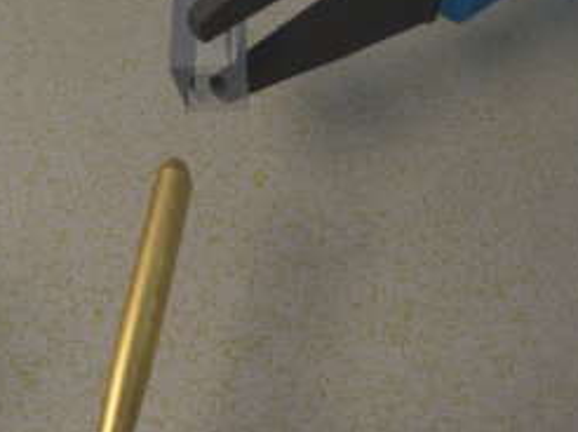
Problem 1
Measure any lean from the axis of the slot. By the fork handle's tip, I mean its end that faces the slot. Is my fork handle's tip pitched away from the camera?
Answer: No.
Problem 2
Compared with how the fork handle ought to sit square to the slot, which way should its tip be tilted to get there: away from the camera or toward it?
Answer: Away from the camera
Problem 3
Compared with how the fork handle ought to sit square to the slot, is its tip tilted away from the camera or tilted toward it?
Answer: Toward it
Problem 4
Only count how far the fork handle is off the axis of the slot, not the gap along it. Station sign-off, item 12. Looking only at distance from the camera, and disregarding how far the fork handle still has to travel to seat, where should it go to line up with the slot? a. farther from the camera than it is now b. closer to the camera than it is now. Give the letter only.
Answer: b
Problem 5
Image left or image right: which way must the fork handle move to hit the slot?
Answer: Image right
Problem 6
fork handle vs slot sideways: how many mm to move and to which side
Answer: 7.0 mm, right
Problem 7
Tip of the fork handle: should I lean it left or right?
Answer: Left.
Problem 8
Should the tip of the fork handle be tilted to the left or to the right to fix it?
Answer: The tip should be tilted to the left.
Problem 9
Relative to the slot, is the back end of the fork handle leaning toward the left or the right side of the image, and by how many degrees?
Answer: Toward the left side, 8 degrees
